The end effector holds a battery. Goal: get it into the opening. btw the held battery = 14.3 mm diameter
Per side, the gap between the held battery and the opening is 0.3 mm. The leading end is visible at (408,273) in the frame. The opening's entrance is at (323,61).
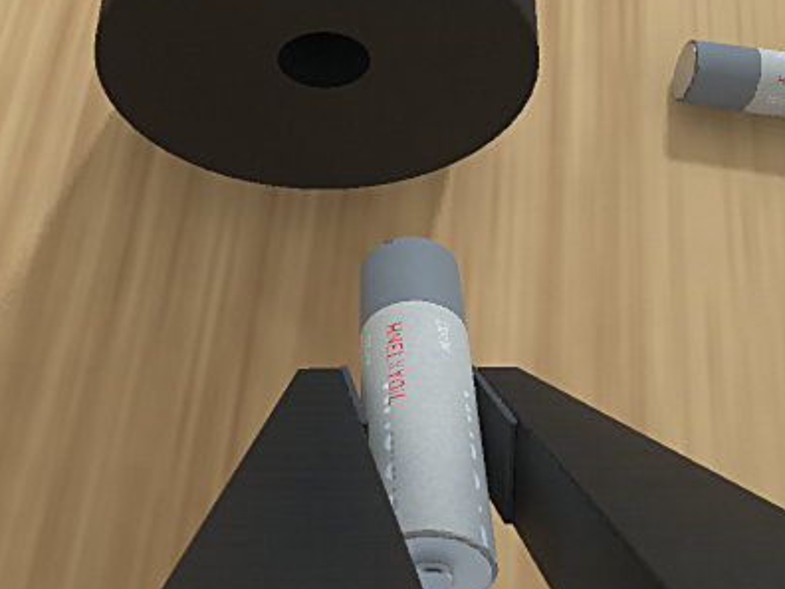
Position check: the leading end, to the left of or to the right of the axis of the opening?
right

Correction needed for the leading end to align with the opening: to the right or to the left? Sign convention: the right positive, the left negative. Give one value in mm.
-14

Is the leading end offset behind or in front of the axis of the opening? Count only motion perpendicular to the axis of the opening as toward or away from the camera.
behind

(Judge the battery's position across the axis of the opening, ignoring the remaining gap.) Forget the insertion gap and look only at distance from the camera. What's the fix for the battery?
Move it toward the camera.

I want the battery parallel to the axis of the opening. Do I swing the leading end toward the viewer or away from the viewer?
toward

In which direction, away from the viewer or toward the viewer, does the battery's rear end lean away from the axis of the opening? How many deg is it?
toward, 25°
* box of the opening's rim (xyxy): [277, 31, 370, 87]
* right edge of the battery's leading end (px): (458,274)
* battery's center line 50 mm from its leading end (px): (430,573)
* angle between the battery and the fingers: 28°
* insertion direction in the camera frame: [0.09, -0.90, 0.44]
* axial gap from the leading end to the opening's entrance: 36 mm
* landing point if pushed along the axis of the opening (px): (409,74)
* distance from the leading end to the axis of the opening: 14 mm
